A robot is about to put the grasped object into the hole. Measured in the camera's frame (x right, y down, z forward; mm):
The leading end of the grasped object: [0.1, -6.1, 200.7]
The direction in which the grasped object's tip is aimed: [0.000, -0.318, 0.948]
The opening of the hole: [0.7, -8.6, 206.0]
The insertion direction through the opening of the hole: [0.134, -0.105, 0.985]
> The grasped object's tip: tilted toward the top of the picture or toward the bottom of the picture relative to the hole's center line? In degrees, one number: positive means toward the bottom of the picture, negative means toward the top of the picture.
-12
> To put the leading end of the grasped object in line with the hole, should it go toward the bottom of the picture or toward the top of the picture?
Up
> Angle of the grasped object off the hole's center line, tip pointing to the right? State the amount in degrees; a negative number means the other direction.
-8
